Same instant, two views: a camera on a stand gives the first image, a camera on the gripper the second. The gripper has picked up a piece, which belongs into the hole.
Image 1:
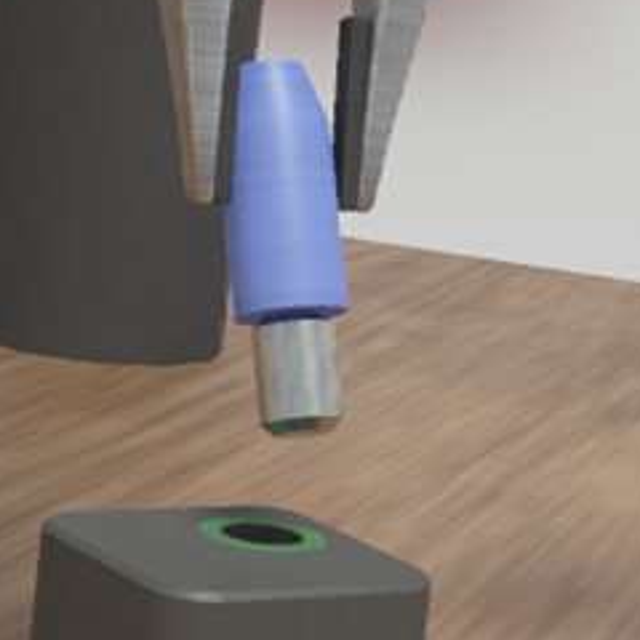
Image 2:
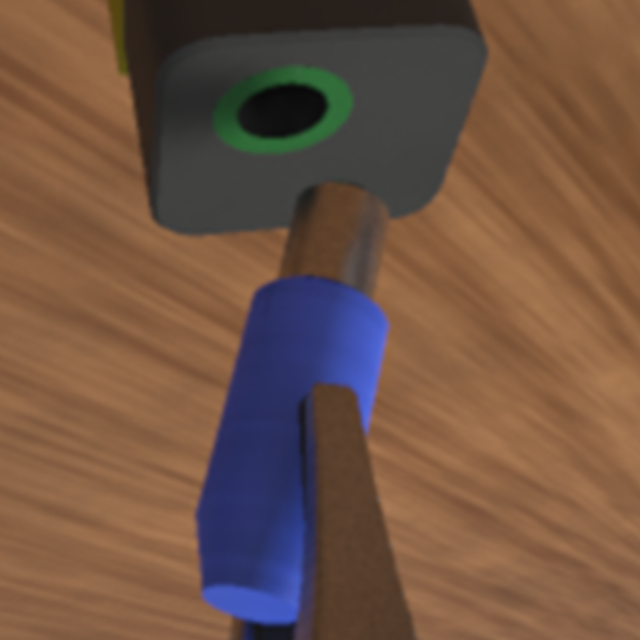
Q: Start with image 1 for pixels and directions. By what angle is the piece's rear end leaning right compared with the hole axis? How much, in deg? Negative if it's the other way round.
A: -12

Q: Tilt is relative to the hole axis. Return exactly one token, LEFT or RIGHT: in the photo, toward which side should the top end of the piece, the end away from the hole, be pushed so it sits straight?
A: RIGHT

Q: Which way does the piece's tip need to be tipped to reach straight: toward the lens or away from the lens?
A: Away from the lens, by 18°.

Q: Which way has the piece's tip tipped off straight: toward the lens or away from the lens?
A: Toward the lens, by 18°.

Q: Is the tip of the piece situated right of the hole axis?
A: Yes

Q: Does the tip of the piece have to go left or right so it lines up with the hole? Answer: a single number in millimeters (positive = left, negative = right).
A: 3

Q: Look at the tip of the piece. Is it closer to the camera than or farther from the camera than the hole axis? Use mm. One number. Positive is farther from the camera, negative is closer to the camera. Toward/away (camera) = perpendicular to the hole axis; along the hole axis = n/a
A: -2

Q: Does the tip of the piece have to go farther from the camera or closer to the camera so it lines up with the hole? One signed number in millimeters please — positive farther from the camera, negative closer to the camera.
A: 2
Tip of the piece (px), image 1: [303, 434]
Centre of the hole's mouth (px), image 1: [261, 534]
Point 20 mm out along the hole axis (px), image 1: [281, 368]
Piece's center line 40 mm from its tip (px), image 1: [269, 100]
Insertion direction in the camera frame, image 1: [-0.11, 0.99, 0.13]
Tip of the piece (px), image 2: [345, 200]
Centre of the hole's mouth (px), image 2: [282, 111]
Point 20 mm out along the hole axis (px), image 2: [318, 269]
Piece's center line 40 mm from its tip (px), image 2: [260, 564]
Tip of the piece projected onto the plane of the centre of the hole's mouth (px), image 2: [320, 101]
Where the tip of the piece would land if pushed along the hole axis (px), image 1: [290, 543]
